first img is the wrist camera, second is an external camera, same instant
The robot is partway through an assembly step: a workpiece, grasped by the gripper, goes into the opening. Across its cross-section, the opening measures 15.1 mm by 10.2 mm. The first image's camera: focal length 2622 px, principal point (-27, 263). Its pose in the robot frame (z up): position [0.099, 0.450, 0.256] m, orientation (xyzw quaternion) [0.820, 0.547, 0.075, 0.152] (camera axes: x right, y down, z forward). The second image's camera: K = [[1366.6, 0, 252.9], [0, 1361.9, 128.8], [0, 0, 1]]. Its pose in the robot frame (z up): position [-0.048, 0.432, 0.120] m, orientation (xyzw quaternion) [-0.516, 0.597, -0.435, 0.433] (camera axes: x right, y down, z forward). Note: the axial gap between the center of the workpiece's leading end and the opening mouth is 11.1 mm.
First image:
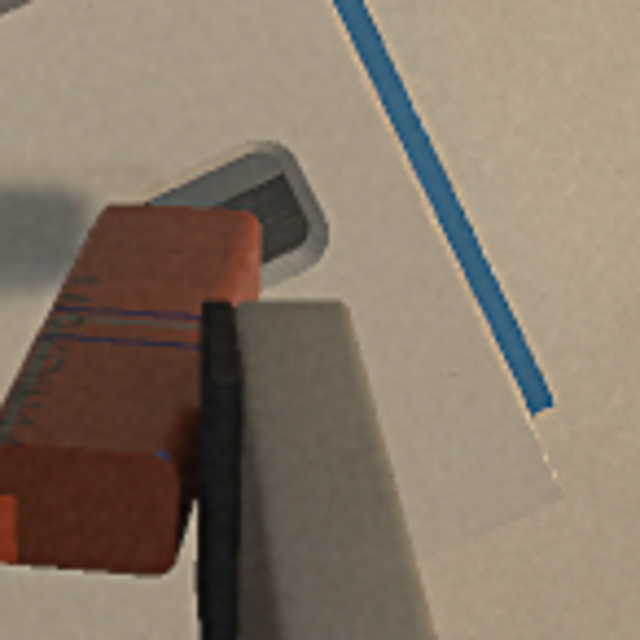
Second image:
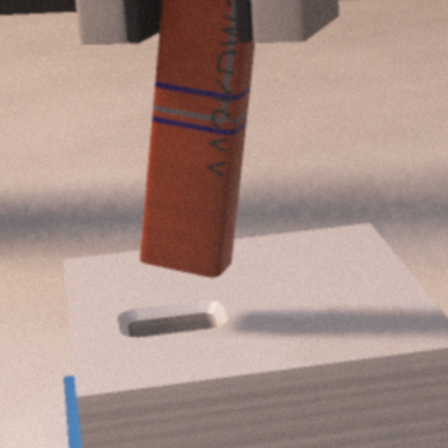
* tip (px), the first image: (178, 257)
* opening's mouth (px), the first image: (218, 233)
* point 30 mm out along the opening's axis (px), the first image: (235, 353)
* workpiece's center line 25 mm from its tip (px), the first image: (132, 368)
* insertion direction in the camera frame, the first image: [0.04, -0.33, 0.94]
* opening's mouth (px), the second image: (172, 318)
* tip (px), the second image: (185, 261)
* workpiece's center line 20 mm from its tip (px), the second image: (196, 148)
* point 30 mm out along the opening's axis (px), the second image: (157, 151)
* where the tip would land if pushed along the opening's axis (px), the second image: (191, 322)
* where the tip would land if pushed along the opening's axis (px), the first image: (174, 216)
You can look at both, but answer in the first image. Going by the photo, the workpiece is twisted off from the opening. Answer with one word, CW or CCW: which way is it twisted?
CW
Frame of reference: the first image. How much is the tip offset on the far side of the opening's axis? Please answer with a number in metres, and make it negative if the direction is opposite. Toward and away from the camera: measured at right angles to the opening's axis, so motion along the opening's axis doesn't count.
-0.002
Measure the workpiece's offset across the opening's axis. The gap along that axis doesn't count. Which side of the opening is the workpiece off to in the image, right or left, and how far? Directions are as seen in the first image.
Left, 4 mm
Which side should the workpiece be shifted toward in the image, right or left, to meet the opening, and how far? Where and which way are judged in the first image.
Right, 4 mm
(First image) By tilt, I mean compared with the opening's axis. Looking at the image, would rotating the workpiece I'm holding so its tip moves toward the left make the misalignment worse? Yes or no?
No
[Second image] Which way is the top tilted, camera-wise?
Toward the camera.
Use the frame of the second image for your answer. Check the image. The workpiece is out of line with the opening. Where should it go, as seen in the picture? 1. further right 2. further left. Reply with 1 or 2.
2
